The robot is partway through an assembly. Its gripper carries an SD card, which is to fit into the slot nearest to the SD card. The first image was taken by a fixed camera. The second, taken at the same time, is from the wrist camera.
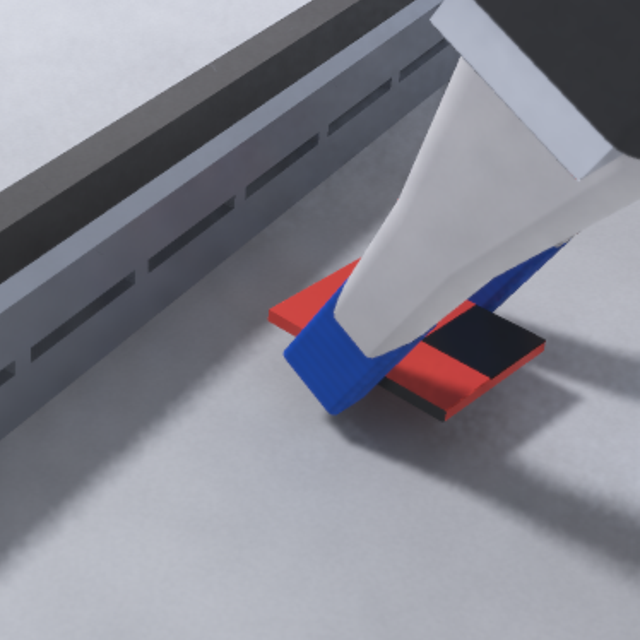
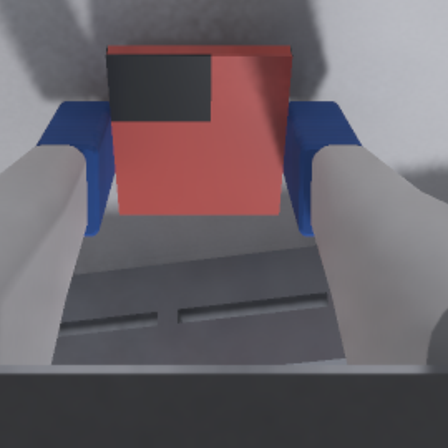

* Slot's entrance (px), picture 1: (192, 233)
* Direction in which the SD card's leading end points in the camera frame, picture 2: [0.00, 0.78, 0.62]
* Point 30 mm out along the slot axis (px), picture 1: (362, 299)
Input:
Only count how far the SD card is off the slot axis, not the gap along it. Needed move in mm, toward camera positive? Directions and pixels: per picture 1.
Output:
6.0 mm
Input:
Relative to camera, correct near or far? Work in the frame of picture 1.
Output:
Near
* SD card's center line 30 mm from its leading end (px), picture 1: (484, 373)
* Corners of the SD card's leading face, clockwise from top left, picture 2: (120, 205), (277, 205), (278, 216), (119, 216)
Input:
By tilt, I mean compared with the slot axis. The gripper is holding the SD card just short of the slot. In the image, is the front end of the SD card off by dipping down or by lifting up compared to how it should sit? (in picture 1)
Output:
up
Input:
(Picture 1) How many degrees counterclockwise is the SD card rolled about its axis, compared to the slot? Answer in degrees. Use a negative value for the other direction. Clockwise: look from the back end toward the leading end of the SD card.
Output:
0
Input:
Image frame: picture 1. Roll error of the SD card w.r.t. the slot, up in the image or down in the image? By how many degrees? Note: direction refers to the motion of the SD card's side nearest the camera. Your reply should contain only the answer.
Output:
0°
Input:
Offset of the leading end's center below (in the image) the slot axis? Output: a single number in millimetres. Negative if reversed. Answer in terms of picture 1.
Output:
0.3
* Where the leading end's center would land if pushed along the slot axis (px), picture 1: (208, 240)
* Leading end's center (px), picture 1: (320, 284)
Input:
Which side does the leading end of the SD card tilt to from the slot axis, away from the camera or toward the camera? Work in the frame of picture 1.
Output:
Away
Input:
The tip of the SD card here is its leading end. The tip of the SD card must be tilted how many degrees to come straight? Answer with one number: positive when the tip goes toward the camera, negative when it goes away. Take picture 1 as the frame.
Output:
+9°
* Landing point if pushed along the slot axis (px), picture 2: (223, 290)
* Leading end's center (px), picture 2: (199, 210)
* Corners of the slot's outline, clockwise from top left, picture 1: (148, 259), (235, 194), (234, 208), (147, 274)
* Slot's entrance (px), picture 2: (252, 307)
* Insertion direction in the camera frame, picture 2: [0.19, 0.77, 0.60]
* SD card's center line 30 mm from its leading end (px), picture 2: (199, 61)
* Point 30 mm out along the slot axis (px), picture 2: (218, 184)
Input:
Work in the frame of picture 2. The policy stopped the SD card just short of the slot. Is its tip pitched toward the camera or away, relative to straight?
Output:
Its tip is pitched away from the camera.
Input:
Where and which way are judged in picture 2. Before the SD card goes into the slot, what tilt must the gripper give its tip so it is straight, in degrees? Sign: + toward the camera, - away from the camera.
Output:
+3°
